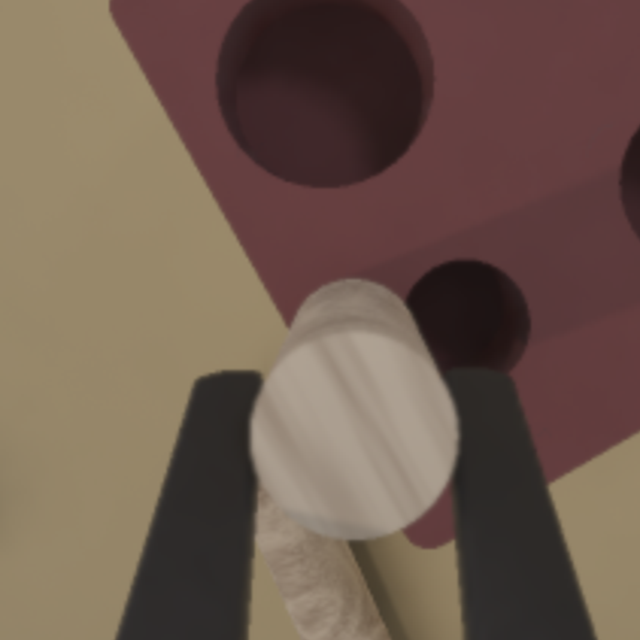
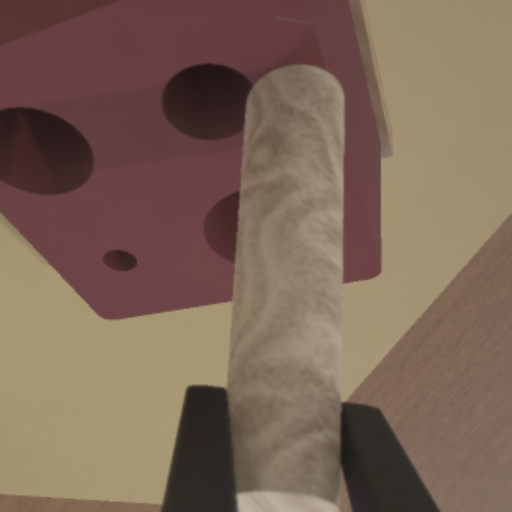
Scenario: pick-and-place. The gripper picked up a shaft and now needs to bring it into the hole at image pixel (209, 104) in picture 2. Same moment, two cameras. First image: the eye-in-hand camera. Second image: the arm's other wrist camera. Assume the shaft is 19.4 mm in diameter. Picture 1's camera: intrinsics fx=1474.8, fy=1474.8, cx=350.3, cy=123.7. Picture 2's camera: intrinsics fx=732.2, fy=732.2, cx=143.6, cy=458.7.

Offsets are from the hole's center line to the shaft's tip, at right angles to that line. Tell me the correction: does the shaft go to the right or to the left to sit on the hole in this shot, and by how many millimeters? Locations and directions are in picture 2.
To the left, 17 millimeters
